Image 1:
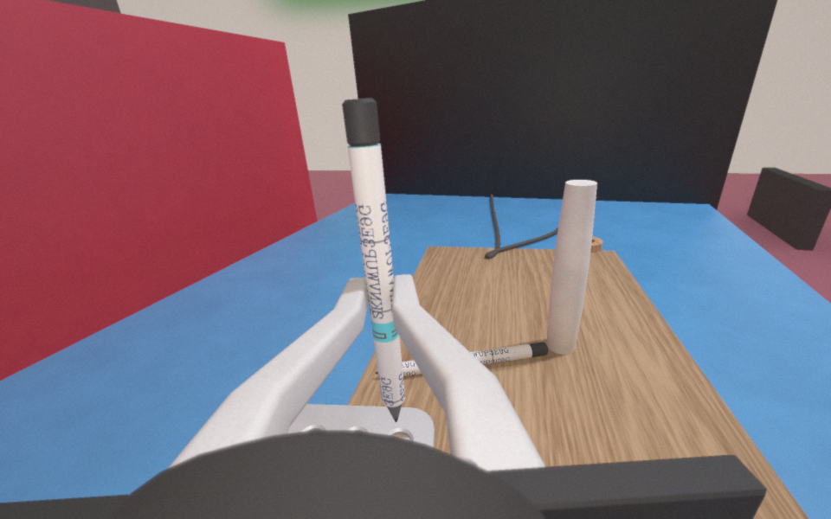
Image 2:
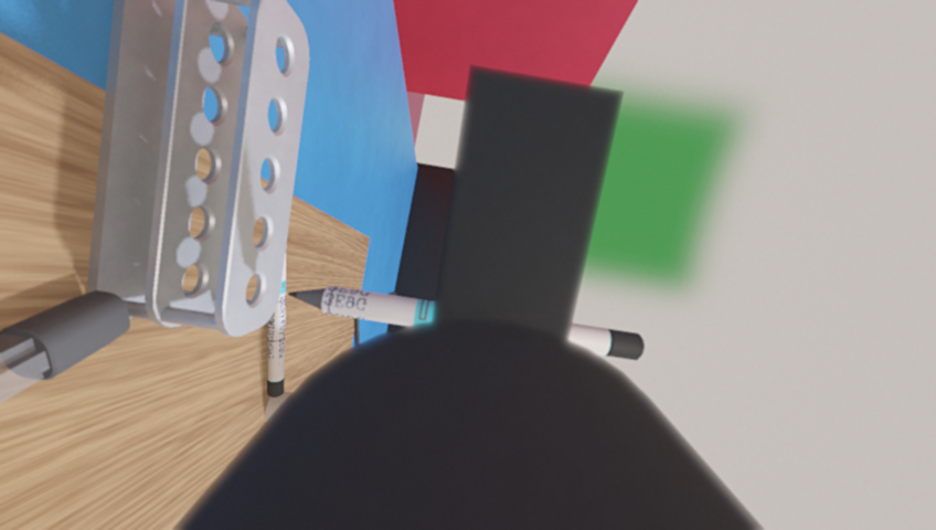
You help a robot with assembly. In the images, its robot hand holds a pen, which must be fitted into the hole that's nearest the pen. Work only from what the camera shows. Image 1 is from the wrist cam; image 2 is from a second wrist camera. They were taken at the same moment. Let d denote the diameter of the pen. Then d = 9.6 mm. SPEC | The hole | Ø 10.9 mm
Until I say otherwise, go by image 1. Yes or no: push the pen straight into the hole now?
Yes. It's lined up and straight, so guide it straight in.
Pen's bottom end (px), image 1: [396, 421]
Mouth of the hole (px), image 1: [398, 440]
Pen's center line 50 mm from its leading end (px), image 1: [384, 321]
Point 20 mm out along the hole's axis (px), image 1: [394, 406]
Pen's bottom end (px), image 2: [288, 293]
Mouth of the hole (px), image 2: [256, 289]
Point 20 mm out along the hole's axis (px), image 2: [314, 298]
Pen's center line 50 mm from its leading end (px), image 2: [432, 315]
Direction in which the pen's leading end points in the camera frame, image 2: [-0.99, -0.16, -0.03]
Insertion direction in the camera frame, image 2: [-0.99, -0.16, -0.03]
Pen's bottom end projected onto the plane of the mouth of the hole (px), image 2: [256, 288]
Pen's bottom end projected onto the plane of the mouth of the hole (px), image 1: [398, 439]
